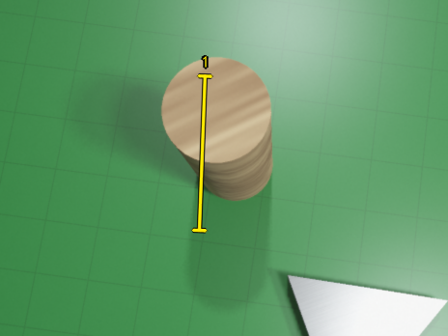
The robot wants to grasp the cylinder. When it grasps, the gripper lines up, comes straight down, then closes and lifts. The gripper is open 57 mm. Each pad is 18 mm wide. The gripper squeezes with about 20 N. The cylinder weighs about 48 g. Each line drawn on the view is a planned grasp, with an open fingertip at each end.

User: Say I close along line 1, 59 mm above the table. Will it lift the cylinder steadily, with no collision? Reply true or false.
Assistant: true
